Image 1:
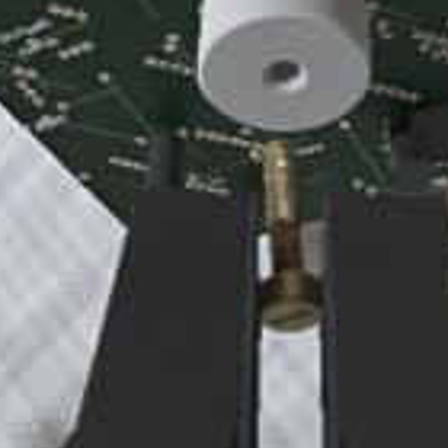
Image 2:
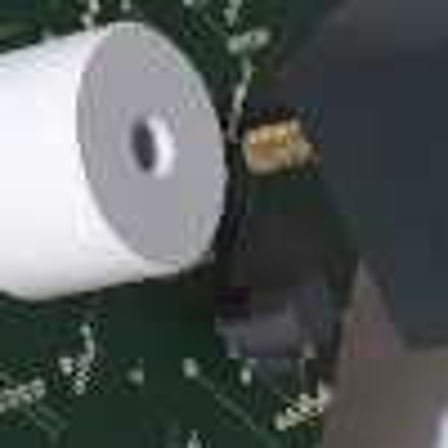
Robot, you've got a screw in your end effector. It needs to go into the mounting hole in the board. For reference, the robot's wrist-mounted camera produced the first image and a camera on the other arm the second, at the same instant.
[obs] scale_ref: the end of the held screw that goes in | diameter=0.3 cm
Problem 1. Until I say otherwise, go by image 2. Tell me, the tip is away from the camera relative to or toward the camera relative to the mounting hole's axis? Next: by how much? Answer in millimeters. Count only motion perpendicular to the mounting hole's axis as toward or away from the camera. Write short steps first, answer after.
Image 2: tip at x=254, y=152, mounting hole at x=153, y=145
Image 1: tip at x=277, y=150, mounting hole at x=284, y=76
Let g be the gap along the axis, d the offset away from image 2's camera, and s the offset downward in image 2
s ≈ 2.1 mm
In image 2 it looks 6.5 mm out along the axis: 0.81 g + 0.58 d = 6.5
In image 1 it looks -0.6 mm across the axis (right is positive): 0.93 d - 0.37 s = -0.6
Solving: g = 7.9 mm, d = 0.2 mm
So: Away, 0.2 mm
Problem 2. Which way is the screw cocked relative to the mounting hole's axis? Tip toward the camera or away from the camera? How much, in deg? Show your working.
Tip at x=254, y=152
10 mm back along its center line: x=381, y=119
If it were straight, that would be at x=377, y=124
The difference has a component of 5.3 px away from the camera
At about 7.93 px/mm, that's 5.3 / 7.93 = 0.7 mm
Its tail end leans asin(0.7 / 10) = 4° that way, so its tip points toward the camera
So: Toward, 4 deg
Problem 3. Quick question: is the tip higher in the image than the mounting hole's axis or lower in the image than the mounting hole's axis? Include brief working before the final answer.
Tip at x=254, y=152, mounting hole at x=153, y=145
Gap along the axis ≈ 7.9 mm
Pushed straight in, it lands at x=160, y=174
Its miss has a component of 29.8 px down in the image
Scale that way ≈ 14.54 px/mm
Offset = 29.8 / 14.54 = 2.0 mm
So: Lower
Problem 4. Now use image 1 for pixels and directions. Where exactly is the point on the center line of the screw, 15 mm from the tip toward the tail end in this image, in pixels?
x=288, y=284
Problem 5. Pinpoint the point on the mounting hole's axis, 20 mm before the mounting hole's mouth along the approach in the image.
x=283, y=243
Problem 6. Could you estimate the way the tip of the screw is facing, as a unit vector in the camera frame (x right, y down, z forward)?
[-0.07, -0.69, 0.72]
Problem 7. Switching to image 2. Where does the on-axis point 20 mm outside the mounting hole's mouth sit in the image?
x=395, y=88
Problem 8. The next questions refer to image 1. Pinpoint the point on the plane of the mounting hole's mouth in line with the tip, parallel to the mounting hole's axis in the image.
x=278, y=90
